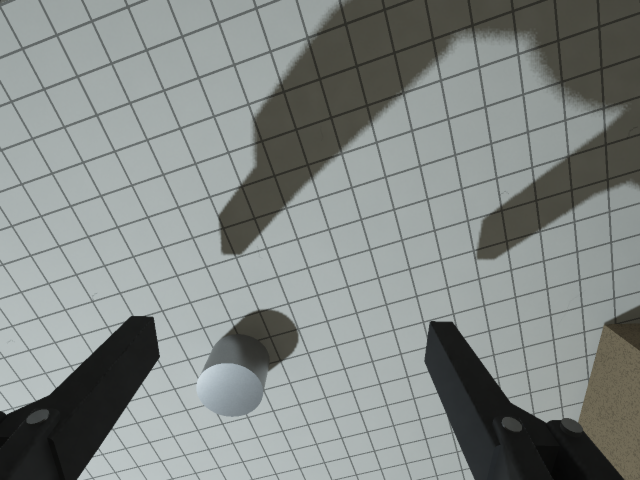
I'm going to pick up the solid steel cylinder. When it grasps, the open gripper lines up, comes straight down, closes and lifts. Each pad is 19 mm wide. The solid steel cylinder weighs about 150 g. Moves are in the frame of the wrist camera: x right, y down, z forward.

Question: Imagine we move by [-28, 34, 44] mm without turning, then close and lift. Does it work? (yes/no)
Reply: yes

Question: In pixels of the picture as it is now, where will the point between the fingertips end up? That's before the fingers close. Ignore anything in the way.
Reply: [245, 380]

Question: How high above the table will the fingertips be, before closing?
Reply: 12 mm

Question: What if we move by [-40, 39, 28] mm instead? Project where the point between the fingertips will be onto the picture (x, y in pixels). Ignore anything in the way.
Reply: [213, 404]

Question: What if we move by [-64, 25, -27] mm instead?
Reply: [87, 441]
